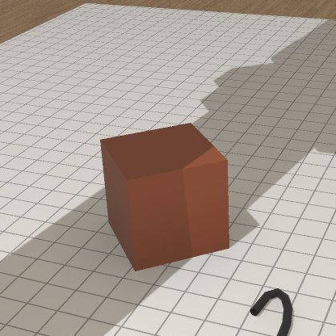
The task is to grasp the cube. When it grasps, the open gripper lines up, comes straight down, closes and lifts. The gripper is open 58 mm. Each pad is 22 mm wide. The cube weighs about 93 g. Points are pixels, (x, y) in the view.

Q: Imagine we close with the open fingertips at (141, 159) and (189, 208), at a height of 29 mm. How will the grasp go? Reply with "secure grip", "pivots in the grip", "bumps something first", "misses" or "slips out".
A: secure grip
